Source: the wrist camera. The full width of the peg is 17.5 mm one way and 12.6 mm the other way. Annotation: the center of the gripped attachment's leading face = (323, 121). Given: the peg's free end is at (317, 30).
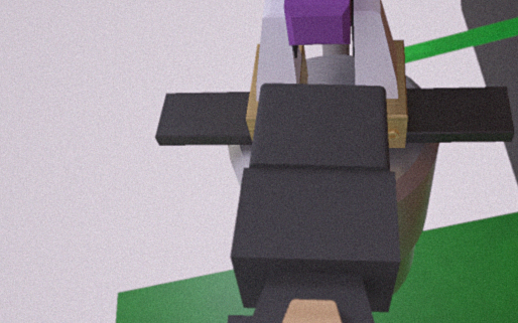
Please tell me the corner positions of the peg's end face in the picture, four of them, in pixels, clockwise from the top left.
(291, 17), (341, 15), (343, 42), (294, 44)
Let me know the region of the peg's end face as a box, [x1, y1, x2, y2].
[291, 15, 343, 44]
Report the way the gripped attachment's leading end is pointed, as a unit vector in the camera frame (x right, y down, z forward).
[0.03, -0.82, 0.58]
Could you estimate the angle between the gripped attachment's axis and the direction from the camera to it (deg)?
44.9
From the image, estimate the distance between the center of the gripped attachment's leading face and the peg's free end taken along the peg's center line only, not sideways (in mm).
31.6
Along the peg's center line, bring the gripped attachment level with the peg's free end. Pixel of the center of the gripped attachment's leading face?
(328, 39)
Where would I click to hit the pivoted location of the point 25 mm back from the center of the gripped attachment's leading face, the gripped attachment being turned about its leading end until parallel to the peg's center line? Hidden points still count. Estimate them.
(317, 203)
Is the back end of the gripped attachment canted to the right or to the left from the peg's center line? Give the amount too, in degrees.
0.9 deg right
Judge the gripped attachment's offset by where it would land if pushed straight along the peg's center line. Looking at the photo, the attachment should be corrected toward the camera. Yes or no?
Yes
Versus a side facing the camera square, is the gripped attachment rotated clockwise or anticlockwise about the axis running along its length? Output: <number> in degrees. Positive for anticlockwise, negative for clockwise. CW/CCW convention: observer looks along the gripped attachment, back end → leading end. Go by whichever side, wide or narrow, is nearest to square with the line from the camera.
1.7
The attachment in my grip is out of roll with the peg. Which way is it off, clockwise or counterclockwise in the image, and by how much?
Clockwise, by 4.1°.
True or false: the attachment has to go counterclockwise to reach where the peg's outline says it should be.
True.
